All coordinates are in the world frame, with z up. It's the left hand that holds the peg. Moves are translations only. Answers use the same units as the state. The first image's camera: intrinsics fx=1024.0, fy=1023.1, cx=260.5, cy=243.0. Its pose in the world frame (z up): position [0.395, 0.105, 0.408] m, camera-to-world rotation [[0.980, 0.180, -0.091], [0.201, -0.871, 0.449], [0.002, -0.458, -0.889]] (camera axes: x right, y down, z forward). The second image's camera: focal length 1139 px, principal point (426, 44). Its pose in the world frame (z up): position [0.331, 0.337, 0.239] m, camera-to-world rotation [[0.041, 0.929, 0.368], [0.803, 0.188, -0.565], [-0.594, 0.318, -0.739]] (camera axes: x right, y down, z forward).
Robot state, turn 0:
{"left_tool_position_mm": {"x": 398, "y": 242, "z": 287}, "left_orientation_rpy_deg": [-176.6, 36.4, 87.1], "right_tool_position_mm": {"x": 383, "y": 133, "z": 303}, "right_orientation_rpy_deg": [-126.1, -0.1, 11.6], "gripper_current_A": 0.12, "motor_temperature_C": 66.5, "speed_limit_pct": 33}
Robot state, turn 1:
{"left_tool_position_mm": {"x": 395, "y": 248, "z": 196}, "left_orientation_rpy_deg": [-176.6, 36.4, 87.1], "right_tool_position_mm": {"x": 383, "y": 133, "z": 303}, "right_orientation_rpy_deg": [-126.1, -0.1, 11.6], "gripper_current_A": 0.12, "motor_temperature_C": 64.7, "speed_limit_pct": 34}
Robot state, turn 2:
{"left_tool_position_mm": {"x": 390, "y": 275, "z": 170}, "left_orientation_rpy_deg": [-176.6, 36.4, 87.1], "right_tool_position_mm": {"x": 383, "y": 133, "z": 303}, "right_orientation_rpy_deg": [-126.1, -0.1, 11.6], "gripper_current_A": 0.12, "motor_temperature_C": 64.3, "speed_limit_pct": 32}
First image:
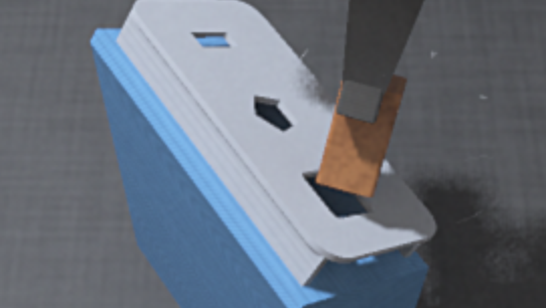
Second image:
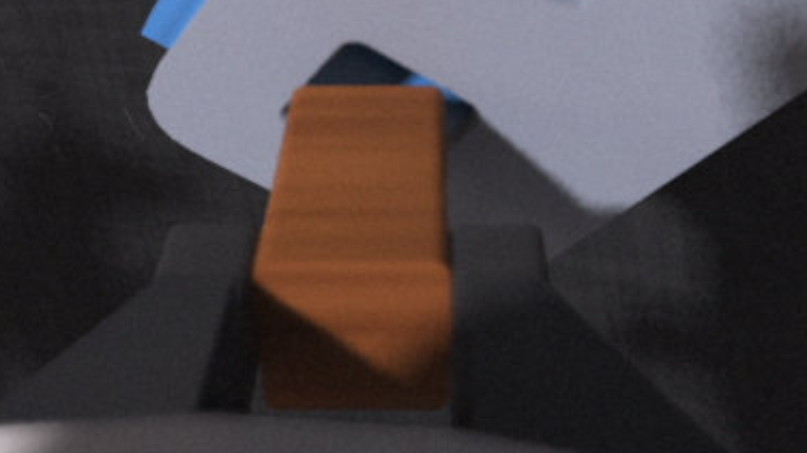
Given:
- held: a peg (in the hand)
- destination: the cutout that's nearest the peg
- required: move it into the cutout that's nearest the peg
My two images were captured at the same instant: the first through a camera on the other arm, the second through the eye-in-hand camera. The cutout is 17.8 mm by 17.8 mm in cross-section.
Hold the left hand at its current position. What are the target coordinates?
{"x": 390, "y": 275, "z": 170}
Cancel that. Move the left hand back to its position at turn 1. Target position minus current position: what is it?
{"x": 5, "y": -27, "z": 26}
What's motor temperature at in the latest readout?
64.3 C
